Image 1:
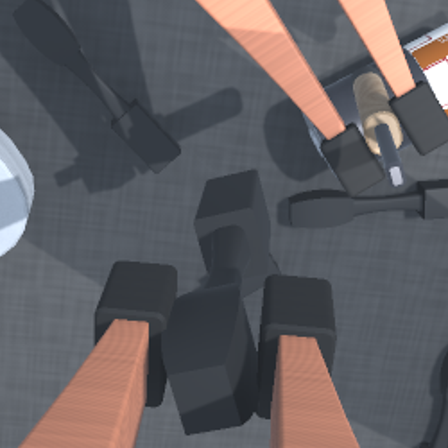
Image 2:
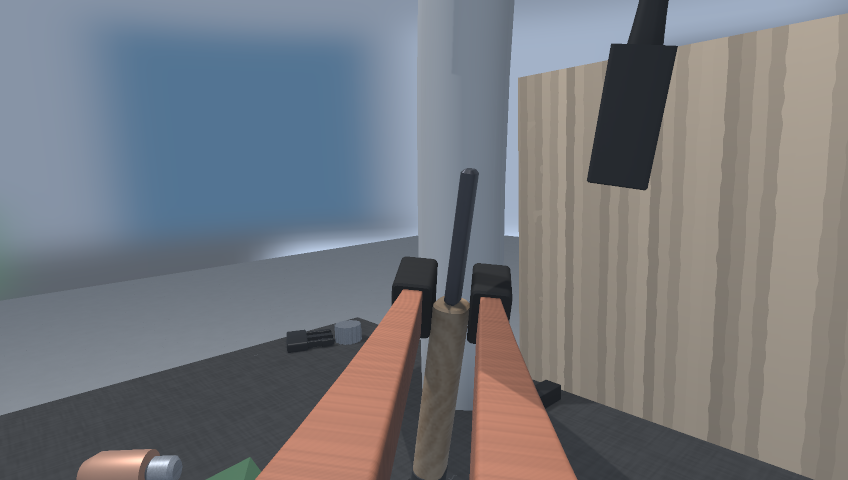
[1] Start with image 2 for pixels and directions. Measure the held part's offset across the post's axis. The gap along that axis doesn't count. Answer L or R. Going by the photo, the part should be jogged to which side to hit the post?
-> L
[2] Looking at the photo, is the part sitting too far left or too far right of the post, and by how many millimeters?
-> Too far right, 30.8 mm
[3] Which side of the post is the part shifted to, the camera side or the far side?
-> The camera side, 8.3 mm.
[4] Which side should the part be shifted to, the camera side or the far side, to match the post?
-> The far side, 8.3 mm.
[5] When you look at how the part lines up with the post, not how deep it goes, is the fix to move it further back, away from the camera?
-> Yes
